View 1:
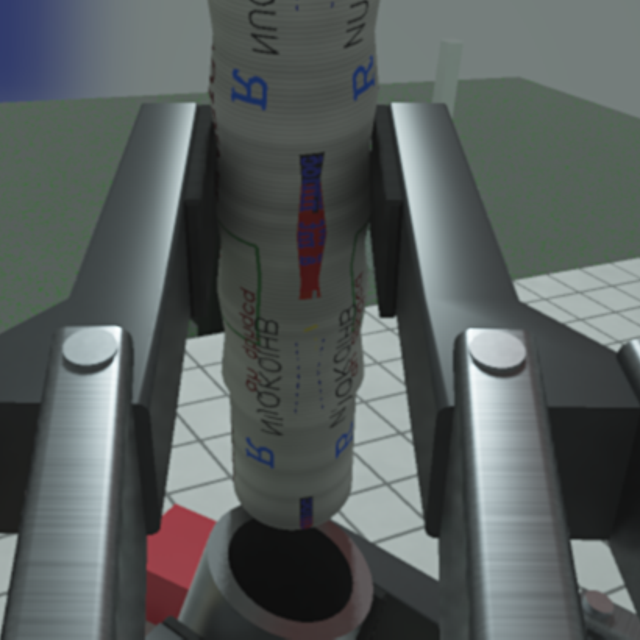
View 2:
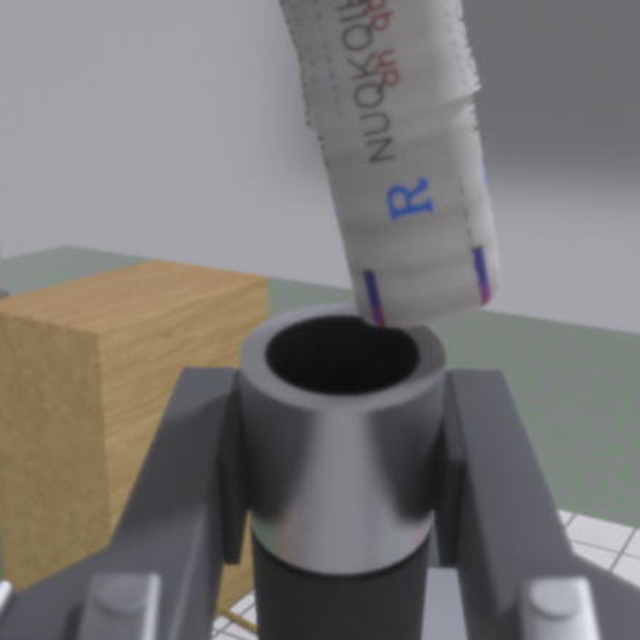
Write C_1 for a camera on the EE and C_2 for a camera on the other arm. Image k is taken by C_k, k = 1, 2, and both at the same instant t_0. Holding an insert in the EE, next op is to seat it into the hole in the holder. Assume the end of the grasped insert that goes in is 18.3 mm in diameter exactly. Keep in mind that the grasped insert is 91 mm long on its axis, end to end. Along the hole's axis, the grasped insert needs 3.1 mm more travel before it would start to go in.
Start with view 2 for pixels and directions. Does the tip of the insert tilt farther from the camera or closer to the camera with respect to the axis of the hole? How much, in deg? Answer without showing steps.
closer, 11 deg
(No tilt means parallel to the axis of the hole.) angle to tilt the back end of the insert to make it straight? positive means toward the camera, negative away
+11°
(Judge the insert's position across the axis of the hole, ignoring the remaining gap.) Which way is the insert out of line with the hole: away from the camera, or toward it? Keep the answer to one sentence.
It is out of line away from the camera.
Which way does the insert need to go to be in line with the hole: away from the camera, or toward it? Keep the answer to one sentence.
It needs to go toward the camera.
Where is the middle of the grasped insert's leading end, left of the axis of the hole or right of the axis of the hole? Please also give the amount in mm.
right, 10.6 mm
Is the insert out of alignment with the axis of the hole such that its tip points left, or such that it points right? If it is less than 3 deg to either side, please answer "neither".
right
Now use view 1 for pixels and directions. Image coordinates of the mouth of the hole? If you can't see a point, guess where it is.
[290, 566]
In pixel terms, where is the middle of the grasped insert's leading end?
[292, 483]
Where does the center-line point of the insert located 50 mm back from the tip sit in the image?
[293, 214]
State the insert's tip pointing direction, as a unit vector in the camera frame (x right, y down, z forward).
[0.01, 0.85, 0.52]
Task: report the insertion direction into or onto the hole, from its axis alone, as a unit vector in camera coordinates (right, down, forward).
[-0.29, 0.85, 0.43]
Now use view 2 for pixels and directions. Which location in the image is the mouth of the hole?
[342, 352]
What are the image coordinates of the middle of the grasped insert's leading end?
[430, 301]
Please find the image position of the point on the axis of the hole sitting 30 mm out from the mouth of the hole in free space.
[345, 103]
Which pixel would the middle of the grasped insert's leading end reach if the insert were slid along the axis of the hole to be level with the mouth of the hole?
[429, 322]
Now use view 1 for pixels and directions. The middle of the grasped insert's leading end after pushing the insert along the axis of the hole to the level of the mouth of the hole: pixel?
[286, 497]
